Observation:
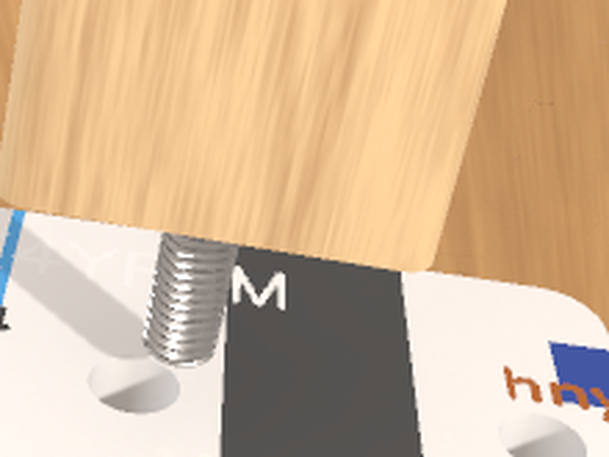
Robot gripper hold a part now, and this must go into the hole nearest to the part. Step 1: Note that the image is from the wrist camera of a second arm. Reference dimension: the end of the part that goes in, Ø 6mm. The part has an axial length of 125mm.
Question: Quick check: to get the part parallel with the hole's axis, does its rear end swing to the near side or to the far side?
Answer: far side
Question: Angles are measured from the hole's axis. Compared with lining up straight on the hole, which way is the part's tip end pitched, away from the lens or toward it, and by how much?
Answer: Away from the lens, 3°
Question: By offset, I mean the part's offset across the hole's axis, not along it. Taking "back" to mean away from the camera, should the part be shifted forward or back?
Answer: forward
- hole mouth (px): (134, 384)
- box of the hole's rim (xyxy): [87, 356, 179, 413]
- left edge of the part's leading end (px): (142, 338)
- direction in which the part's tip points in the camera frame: [-0.19, 0.82, 0.54]
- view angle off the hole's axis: 53°
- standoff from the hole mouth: 3.3 mm
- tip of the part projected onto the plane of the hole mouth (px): (173, 378)
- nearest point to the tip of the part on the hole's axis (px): (139, 350)
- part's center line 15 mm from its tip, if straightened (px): (208, 181)
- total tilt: 3°
